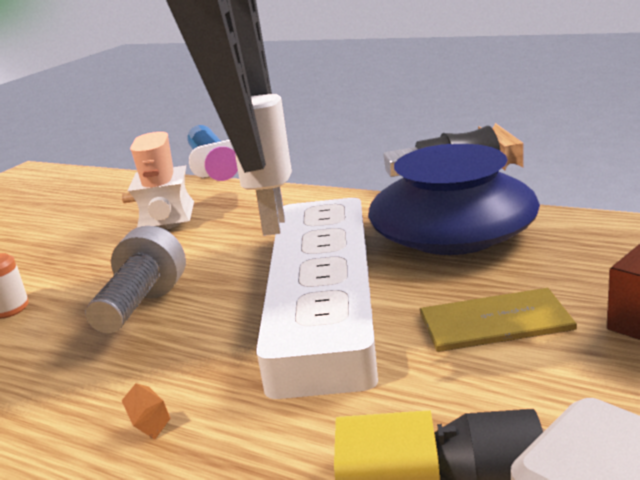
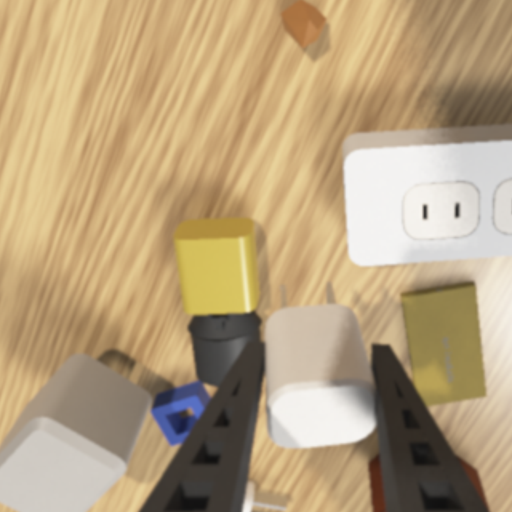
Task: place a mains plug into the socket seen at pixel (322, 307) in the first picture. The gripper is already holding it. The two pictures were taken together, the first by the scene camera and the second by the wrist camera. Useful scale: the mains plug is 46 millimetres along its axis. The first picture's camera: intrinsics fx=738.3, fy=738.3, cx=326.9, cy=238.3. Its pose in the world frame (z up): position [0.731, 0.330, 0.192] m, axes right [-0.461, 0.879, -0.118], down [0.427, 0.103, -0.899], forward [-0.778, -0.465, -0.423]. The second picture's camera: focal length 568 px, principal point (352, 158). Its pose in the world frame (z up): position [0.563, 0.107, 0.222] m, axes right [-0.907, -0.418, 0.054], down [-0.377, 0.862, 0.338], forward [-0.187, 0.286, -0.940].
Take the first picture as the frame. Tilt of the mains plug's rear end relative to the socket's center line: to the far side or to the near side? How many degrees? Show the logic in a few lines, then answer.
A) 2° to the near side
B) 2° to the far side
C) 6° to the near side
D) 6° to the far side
If it were straight, the mains plug would be seen about 66° from end-on
It's seen about 72° from end-on
Its rear end leans 72 - 66 = 6° to the far side, so its tip points to the near side
Answer: D
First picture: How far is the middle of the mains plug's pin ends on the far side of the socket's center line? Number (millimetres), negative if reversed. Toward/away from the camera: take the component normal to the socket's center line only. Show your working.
The first picture: tip at (274, 228), socket at (322, 307)
The second picture: tip at (306, 292), socket at (441, 211)
Let g be the gap along the axis, d the offset away from the first picture's camera, and s the offset to the right in the first picture
s ≈ -14.2 mm
In the first picture it looks 30.3 mm out along the axis: 0.86 g + 0.5 d + 0.01 s = 30.3
In the second picture it looks -43.5 mm across the axis (right is positive): 0.96 d - 0.29 s = -43.5
Solving: g = 64.2 mm, d = -49.6 mm
Answer: -49.6
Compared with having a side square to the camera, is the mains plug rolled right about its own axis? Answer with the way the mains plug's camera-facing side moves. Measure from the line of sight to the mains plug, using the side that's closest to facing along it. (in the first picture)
no
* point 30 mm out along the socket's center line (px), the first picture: (313, 249)
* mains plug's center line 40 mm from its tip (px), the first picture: (257, 119)
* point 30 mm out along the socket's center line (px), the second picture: (458, 248)
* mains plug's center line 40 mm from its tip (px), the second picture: (320, 394)
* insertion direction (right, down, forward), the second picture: [-0.05, -0.34, 0.94]
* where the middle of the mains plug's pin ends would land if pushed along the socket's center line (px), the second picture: (309, 198)
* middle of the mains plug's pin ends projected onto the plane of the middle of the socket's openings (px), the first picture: (298, 375)
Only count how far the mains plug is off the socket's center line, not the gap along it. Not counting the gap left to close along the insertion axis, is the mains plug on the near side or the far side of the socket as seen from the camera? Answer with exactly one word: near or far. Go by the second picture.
near
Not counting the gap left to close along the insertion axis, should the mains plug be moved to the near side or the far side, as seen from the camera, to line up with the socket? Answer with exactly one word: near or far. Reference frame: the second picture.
far
